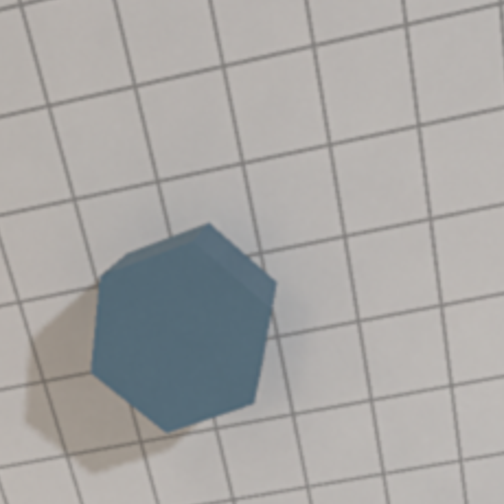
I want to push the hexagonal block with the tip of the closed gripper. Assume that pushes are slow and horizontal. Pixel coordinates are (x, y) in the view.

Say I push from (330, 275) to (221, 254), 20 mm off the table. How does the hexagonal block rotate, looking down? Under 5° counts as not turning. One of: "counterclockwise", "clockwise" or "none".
counterclockwise
